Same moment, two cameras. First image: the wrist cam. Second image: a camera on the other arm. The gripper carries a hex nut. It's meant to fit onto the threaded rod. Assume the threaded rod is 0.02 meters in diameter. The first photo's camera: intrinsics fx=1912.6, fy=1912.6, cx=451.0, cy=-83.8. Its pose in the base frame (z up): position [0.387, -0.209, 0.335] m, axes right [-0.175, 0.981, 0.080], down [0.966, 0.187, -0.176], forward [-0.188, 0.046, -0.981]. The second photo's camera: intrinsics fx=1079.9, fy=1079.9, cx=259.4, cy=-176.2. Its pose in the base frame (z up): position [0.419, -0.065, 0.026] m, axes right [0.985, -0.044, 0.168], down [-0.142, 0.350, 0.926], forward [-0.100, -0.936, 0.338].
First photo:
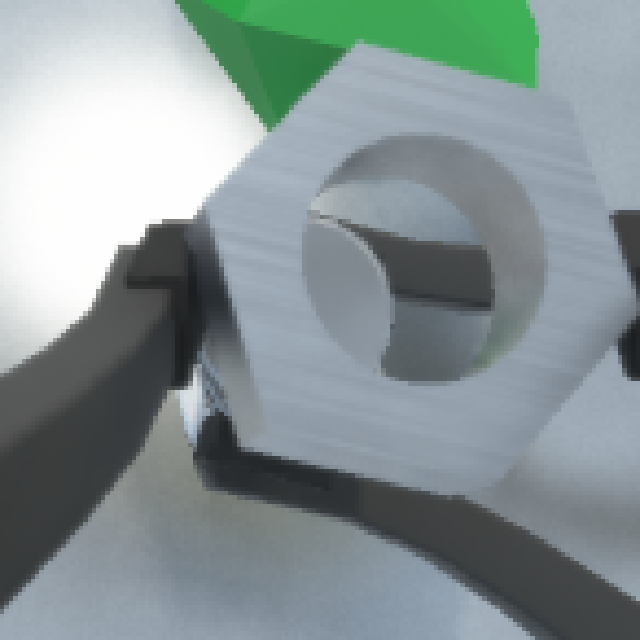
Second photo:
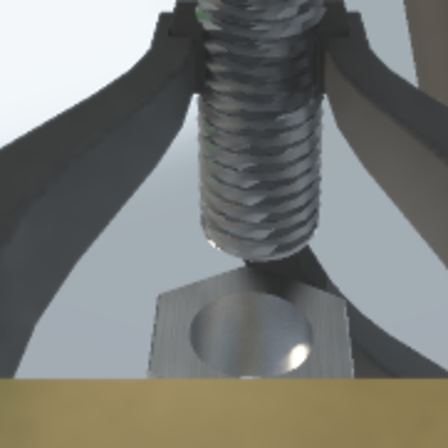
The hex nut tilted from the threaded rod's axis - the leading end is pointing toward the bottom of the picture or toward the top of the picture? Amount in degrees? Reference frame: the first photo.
0 degrees
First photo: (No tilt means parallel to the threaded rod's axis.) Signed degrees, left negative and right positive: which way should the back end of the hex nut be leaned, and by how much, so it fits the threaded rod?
-7°
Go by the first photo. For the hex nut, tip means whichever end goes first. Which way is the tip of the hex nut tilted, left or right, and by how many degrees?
Left, 7 degrees
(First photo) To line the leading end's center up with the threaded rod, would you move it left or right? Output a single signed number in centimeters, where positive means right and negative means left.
-0.8
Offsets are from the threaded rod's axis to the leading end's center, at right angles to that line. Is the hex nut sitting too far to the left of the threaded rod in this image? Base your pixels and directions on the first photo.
No
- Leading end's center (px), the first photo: [383, 289]
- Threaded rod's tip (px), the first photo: [293, 312]
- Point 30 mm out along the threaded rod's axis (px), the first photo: [302, 259]
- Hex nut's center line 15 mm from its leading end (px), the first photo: [420, 260]
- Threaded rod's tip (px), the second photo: [260, 220]
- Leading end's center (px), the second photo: [251, 333]
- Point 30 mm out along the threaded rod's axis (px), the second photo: [260, 359]
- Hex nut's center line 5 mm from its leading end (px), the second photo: [250, 359]
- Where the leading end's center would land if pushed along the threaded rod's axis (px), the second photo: [251, 253]
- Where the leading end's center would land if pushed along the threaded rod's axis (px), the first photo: [372, 315]
